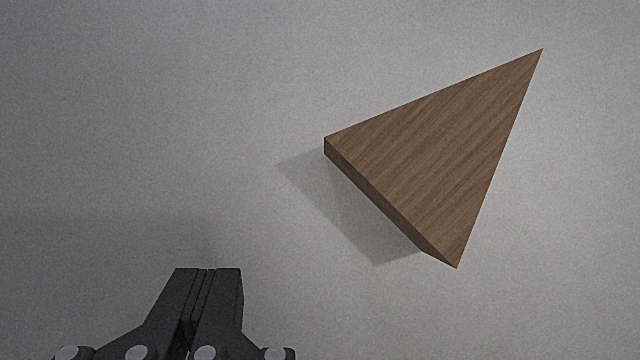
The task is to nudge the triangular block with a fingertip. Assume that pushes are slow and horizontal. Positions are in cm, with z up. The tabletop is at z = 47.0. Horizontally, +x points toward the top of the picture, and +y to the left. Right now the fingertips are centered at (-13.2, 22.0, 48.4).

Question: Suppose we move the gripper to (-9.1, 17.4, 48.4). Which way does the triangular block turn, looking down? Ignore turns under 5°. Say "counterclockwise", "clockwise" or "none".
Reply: clockwise
